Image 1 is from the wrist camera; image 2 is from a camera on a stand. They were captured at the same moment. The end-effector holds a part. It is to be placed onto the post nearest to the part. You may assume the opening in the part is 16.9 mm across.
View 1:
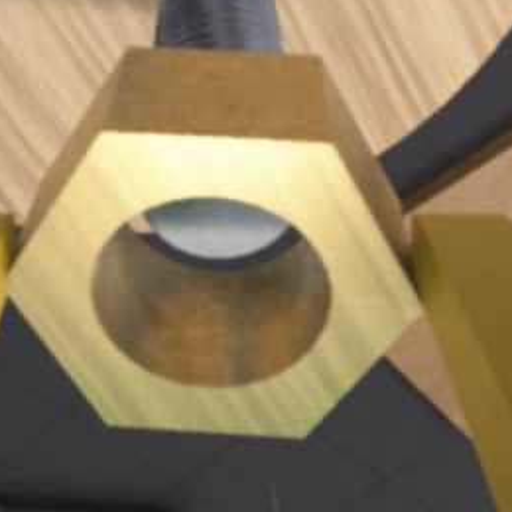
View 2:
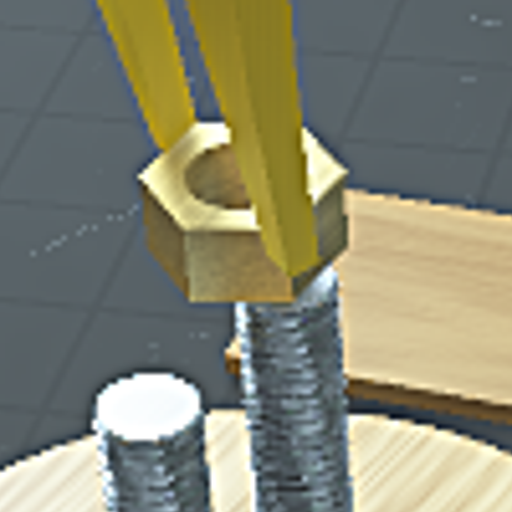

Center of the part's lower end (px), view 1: (218, 189)
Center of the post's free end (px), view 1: (219, 194)
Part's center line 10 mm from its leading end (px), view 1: (212, 265)
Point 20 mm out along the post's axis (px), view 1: (221, 351)
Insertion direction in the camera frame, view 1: [0.01, -0.45, 0.89]
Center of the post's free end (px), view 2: (285, 278)
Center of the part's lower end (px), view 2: (247, 249)
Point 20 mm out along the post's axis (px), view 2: (277, 165)
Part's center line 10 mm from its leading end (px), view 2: (243, 194)
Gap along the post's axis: 8 mm
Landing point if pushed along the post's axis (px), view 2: (251, 291)
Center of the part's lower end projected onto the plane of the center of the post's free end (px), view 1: (218, 141)

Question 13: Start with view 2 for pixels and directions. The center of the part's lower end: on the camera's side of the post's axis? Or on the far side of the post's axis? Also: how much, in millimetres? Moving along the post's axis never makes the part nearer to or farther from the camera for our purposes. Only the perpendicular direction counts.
Camera's side, 3 mm

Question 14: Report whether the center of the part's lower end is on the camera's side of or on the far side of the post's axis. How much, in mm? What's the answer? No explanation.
Camera's side, 3 mm

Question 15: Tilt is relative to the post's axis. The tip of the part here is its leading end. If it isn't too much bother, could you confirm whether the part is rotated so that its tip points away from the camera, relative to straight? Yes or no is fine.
Yes

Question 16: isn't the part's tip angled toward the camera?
no

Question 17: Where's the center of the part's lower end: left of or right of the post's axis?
Left
